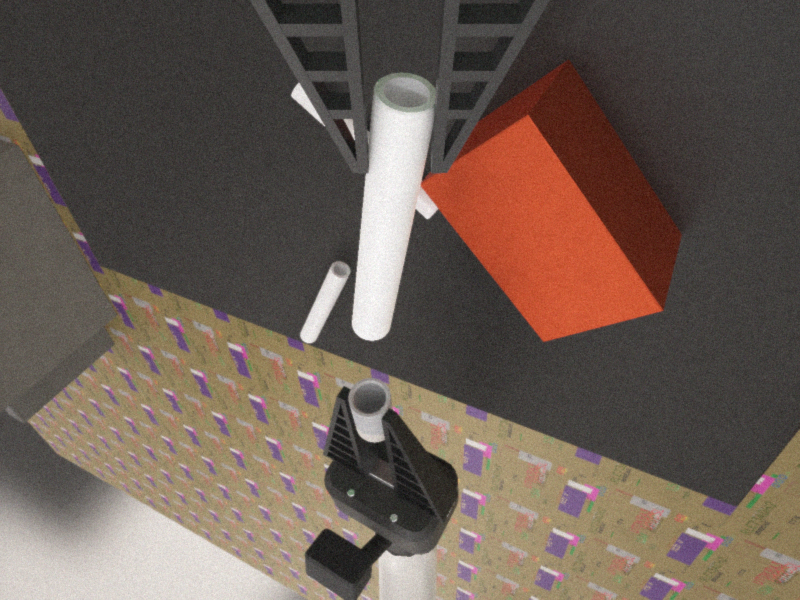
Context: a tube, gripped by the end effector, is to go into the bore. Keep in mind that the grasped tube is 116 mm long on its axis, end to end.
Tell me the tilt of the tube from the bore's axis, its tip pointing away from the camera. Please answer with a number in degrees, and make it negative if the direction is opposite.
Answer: 5.0
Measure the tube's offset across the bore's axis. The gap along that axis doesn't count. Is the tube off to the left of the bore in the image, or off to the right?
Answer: It's off to the right.
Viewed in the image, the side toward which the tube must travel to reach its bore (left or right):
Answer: Left
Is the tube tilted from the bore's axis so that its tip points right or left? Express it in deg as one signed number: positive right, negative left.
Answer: -9.0
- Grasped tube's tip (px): (371, 323)
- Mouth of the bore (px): (369, 396)
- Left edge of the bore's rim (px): (353, 400)
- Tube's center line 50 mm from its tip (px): (382, 252)
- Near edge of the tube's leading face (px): (374, 340)
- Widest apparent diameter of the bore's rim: 33 px
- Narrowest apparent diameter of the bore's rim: 29 px
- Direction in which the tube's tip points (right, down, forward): [-0.12, 0.53, 0.84]
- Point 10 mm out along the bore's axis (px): (367, 388)
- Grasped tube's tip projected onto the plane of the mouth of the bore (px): (383, 394)
